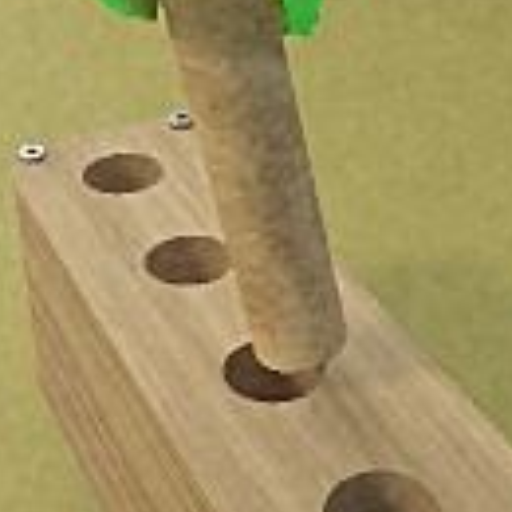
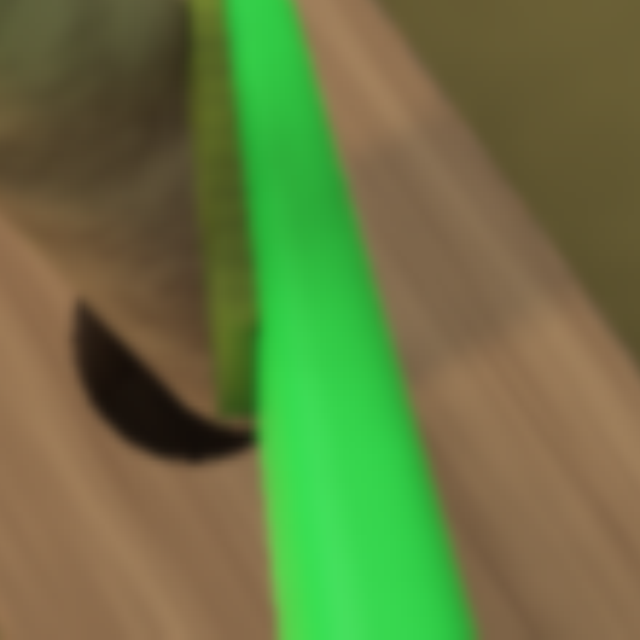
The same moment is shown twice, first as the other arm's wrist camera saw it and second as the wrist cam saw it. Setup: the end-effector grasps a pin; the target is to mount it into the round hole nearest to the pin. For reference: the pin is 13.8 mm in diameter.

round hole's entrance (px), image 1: (273, 369)
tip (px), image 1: (303, 351)
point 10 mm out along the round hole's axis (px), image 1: (272, 314)
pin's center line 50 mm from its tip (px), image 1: (228, 43)
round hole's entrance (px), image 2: (190, 336)
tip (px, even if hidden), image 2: (261, 316)
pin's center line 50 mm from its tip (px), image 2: (55, 63)
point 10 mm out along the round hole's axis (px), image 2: (186, 293)
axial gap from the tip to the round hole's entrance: 3.3 mm
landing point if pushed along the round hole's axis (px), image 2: (261, 330)
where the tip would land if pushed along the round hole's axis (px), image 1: (303, 369)
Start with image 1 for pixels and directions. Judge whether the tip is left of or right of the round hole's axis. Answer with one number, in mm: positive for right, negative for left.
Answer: 4.5
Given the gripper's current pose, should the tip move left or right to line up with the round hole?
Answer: left
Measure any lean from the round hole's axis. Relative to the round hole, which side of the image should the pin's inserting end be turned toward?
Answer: Left
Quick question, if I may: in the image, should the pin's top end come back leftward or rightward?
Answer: It should come back 11° rightward.
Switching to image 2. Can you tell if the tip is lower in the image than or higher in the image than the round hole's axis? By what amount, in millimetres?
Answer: higher, 0.3 mm
